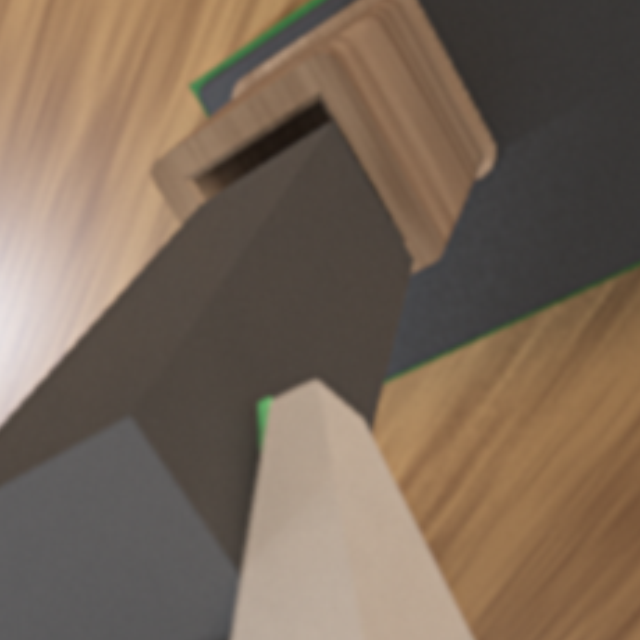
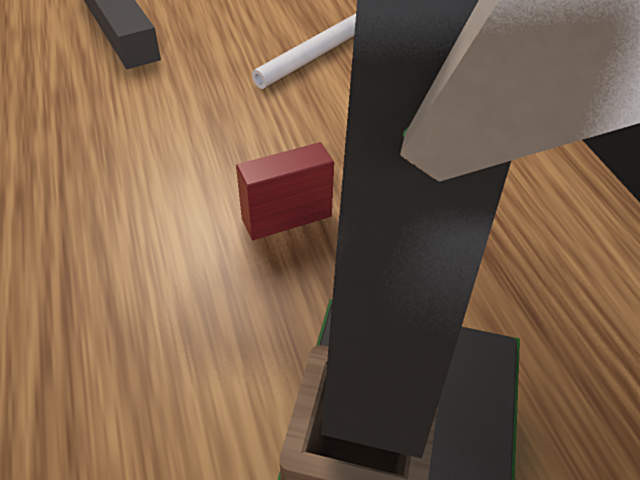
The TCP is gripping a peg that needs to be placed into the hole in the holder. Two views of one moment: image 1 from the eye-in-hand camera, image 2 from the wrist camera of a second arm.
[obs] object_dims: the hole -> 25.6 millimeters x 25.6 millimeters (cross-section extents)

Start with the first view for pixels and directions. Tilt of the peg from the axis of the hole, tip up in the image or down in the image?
down
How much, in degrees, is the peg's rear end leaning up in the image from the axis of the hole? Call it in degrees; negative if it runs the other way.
4
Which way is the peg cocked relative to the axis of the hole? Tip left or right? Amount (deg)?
left, 5°
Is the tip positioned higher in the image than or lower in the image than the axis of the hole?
lower
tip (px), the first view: (305, 231)
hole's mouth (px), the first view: (293, 210)
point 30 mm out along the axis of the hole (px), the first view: (241, 273)
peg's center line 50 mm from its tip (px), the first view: (246, 339)
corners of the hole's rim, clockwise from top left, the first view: (190, 181), (318, 100), (399, 239), (270, 308)
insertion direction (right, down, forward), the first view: [0.33, -0.50, 0.80]
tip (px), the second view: (379, 403)
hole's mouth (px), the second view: (363, 416)
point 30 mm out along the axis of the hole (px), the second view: (373, 358)
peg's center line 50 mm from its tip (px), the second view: (404, 268)
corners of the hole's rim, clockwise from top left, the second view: (328, 365), (418, 385), (404, 474), (305, 450)
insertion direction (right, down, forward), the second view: [-0.02, 0.66, 0.75]
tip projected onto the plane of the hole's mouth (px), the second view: (377, 412)
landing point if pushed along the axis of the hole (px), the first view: (313, 221)
